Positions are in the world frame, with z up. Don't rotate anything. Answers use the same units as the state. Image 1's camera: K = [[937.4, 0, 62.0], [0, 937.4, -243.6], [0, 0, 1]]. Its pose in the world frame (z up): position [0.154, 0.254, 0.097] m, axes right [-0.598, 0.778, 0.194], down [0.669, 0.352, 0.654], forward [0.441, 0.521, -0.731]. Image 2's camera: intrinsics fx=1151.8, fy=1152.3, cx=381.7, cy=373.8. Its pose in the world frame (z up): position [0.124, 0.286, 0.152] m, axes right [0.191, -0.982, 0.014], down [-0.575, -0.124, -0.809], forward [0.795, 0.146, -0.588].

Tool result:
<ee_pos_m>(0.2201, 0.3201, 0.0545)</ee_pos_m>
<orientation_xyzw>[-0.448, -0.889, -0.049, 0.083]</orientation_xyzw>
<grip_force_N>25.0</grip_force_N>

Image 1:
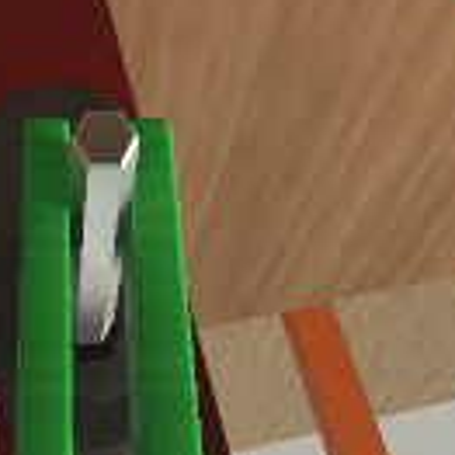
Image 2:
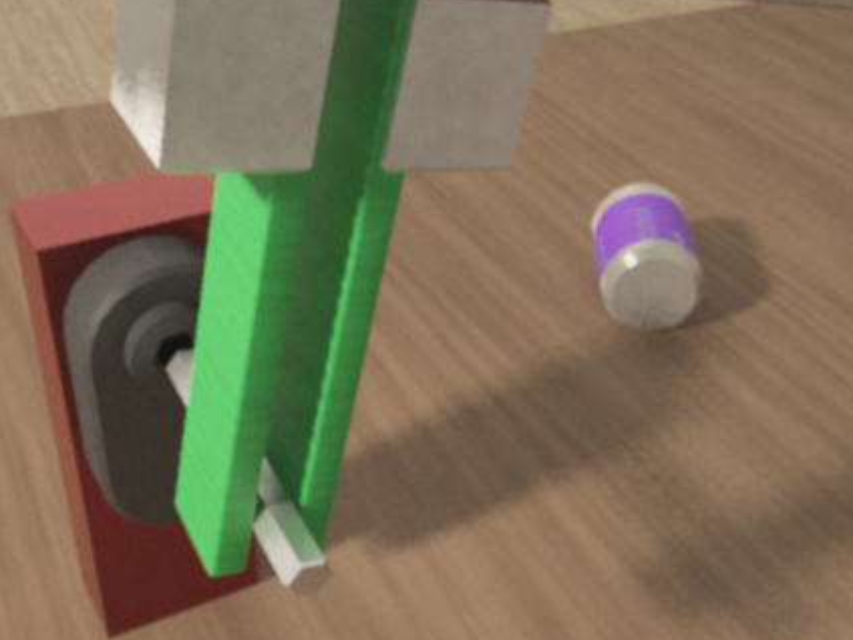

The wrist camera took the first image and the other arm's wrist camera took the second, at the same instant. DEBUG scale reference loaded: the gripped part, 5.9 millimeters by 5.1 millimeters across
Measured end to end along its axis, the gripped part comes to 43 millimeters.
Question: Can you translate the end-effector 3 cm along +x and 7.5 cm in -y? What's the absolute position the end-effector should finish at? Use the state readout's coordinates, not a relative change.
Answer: (0.2501, 0.2451, 0.0545)
